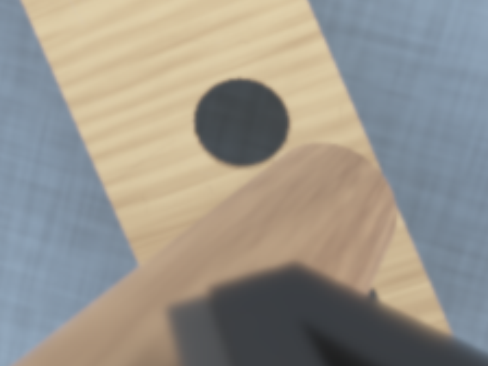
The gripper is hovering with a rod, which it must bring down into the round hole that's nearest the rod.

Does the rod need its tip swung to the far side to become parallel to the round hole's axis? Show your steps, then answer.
Tip at [330, 203]
20 mm back along its center line: [290, 253]
If it were straight, that would be at [357, 288]
The difference has a component of 36.6 px to the near side
At about 10.52 px/mm, that's 36.6 / 10.52 = 3.5 mm
Its rear end leans asin(3.5 / 20) = 10° that way, so its tip points to the far side
Final answer: no

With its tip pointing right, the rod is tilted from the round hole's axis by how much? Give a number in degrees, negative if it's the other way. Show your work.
Tip at [330, 203]
20 mm back along its center line: [290, 253]
If it were straight, that would be at [357, 288]
The difference has a component of 59.2 px left
At about 11.29 px/mm, that's 59.2 / 11.29 = 5.2 mm
Its rear end leans asin(5.2 / 20) = 15° that way, so its tip points right
Final answer: 15

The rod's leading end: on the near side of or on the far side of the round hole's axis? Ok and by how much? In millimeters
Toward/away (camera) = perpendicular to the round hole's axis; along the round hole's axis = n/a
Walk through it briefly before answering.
Tip at [330, 203], round hole at [241, 124]
Gap along the axis ≈ 40.4 mm
Pushed straight in, it lands at [298, 105]
Its miss has a component of 10.4 px to the near side
Scale that way ≈ 6.1 px/mm
Offset = 10.4 / 6.1 = 1.7 mm
Final answer: near side, 1.7 mm
